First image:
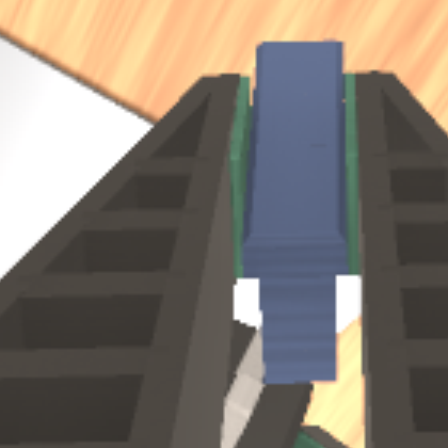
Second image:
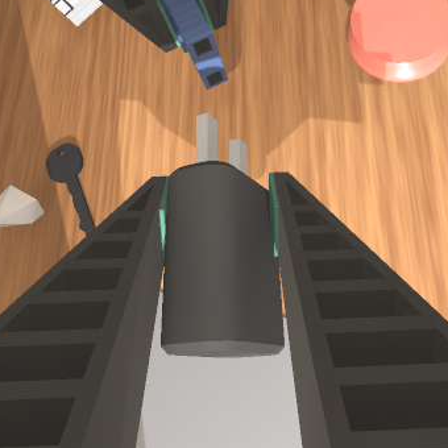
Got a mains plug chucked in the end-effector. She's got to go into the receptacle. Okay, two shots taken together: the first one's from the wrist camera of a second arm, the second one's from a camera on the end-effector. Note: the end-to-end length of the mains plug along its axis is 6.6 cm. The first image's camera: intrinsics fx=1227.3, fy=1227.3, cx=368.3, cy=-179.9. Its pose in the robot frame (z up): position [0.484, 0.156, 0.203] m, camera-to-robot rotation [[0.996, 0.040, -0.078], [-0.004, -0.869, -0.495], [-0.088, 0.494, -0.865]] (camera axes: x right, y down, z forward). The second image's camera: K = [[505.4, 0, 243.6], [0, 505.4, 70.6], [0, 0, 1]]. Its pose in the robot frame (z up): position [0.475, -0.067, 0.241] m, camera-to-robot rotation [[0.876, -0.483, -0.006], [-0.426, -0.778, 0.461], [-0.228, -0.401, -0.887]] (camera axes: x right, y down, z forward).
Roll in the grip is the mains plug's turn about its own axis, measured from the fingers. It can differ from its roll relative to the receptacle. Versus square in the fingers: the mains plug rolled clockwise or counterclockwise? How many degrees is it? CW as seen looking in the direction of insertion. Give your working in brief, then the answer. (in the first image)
Across its tip, its midline runs from [258, 330] to [282, 343]
Square in the fingers, that would run from [257, 335] to [283, 338]
So it's rolled about 26° counterclockwise
Answer: Counterclockwise, 26°

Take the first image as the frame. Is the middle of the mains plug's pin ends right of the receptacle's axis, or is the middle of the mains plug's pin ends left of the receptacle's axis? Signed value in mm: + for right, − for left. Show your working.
Tip at [270, 337], receptacle at [303, 277]
Gap along the axis ≈ 21.2 mm
Pushed straight in, it lands at [264, 234]
Its miss has a component of 36.4 px left
Scale that way ≈ 7.3 px/mm
Offset = 36.4 / 7.3 = 5.0 mm
Answer: -5.0

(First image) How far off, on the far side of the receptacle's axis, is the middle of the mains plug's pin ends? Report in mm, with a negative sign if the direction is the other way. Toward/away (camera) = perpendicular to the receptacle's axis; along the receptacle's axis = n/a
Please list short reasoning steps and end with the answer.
The first image: tip at [270, 337], receptacle at [303, 277]
The second image: tip at [223, 129], receptacle at [209, 63]
Let g be the gap along the axis, d the offset away from the first image's camera, and s the offset to the right in the first image
s ≈ -5.0 mm
In the first image it looks 8.1 mm out along the axis: 0.66 g - 0.75 d - 0.02 s = 8.1
In the second image it looks 21.9 mm out along the axis: 0.85 g + 0.52 d + 0.06 s = 21.9
Solving: g = 21.2 mm, d = 8.0 mm
Answer: 8.0

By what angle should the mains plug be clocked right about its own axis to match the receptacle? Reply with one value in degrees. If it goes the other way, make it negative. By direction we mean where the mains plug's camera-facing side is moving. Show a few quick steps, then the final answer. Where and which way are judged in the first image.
Across its tip, its midline runs from [258, 330] to [282, 343]
Matched to the receptacle, that would run from [257, 333] to [283, 340]
So it's rolled about 18° left
Answer: 18

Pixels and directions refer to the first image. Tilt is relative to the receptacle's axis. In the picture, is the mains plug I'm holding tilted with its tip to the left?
No

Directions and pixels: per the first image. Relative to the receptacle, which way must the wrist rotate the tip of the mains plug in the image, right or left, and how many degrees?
Left, 23 degrees
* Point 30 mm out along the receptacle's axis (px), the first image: [308, 421]
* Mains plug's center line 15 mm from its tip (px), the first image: [236, 404]
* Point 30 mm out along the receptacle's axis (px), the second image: [246, 135]
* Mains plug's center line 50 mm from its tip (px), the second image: [226, 290]
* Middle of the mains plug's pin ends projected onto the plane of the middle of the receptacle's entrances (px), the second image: [199, 80]
